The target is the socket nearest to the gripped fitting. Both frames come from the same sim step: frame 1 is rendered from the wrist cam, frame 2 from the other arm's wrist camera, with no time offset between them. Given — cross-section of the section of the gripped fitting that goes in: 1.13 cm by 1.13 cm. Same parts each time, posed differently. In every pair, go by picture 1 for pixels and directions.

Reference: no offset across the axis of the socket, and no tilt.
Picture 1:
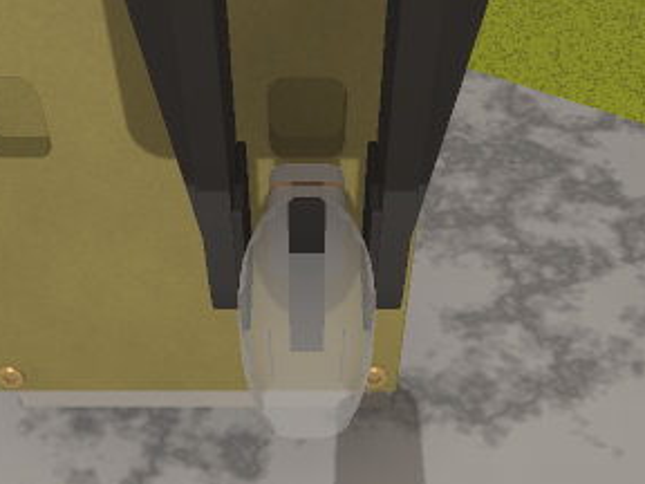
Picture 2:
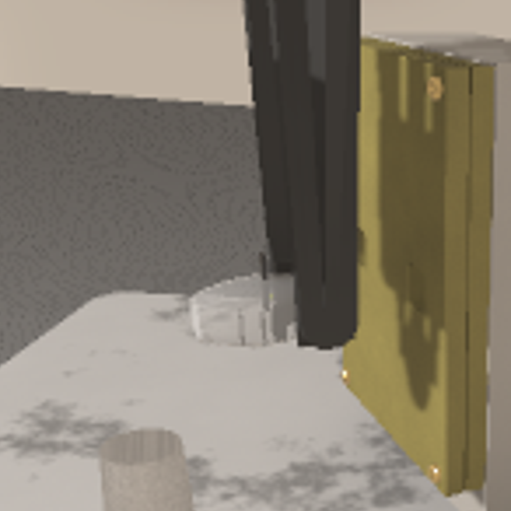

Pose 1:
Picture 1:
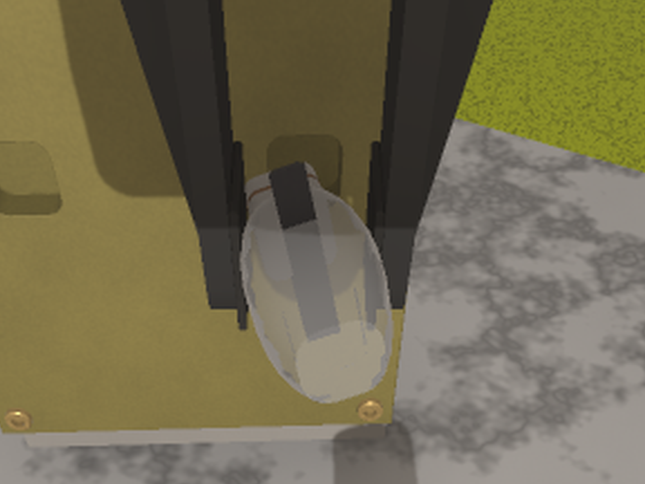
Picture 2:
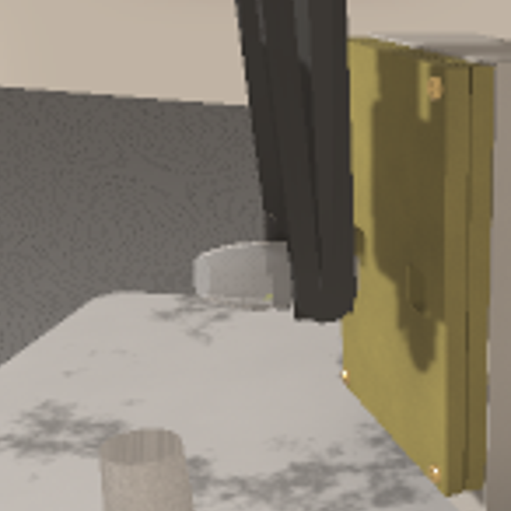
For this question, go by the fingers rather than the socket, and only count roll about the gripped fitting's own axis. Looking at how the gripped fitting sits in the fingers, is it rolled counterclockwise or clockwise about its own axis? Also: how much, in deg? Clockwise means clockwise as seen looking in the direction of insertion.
Counterclockwise, 13.0 deg
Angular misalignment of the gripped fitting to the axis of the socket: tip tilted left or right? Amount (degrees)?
Left, 8.8 deg
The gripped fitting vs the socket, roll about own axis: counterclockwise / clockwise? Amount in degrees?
Counterclockwise, 12.1 deg
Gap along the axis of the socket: 19 mm

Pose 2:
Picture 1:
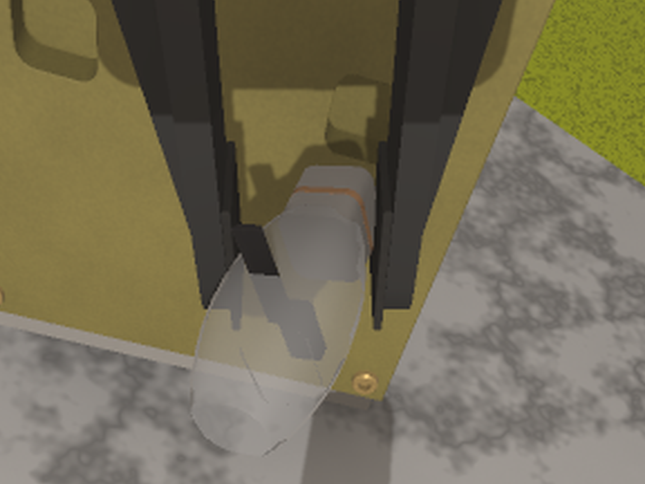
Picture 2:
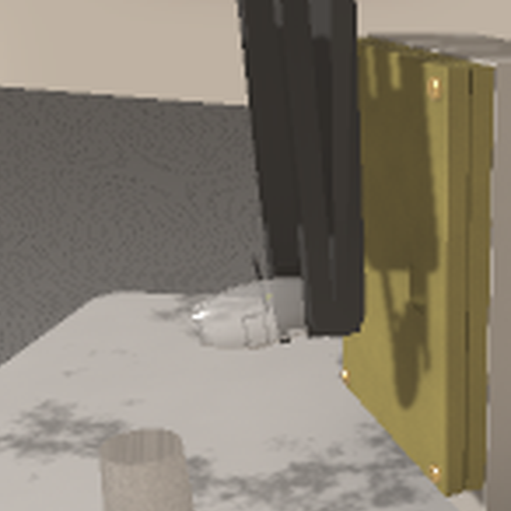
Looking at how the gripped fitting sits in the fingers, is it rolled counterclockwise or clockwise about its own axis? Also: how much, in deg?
Counterclockwise, 16.4 deg
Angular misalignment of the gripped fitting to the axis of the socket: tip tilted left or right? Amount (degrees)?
Right, 15.9 deg
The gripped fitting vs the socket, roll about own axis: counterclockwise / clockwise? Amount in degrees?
Counterclockwise, 27.0 deg
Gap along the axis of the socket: 19 mm
